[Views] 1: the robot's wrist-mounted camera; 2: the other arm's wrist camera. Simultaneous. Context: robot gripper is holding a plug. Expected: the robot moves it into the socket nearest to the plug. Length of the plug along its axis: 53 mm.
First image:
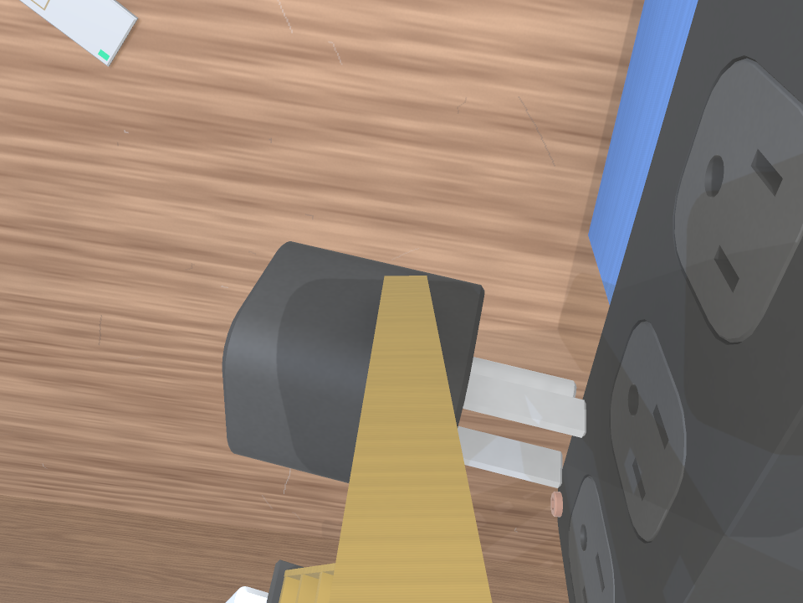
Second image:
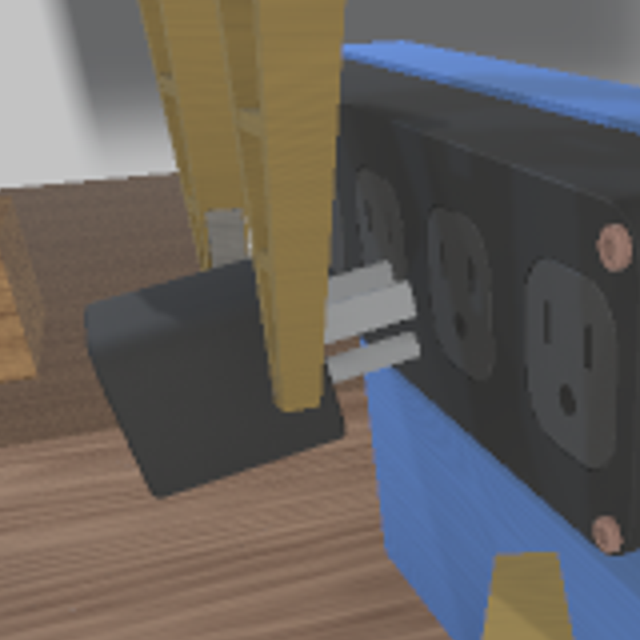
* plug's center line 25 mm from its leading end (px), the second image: [278, 354]
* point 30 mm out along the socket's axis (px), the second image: [303, 324]
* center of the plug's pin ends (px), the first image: [573, 421]
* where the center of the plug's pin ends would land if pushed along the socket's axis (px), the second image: [460, 304]
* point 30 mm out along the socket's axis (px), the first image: [452, 416]
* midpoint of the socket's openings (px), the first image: [641, 427]
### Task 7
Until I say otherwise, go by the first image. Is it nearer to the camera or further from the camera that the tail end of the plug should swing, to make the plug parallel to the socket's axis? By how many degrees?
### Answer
1.4° nearer
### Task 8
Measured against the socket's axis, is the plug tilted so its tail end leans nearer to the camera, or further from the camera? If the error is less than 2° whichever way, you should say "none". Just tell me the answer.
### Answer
none
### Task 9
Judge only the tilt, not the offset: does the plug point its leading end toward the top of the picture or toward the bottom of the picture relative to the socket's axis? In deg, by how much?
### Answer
10.4° down
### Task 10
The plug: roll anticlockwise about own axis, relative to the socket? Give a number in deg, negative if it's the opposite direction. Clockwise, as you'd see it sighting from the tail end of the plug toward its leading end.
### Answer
0.0
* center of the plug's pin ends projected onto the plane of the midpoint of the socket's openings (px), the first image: [637, 424]
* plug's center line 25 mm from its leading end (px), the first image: [423, 384]
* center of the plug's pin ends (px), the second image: [409, 313]
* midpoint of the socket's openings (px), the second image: [458, 295]
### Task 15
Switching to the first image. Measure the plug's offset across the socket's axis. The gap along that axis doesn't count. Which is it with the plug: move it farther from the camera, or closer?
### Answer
Move it closer to the camera, 1.7 mm.
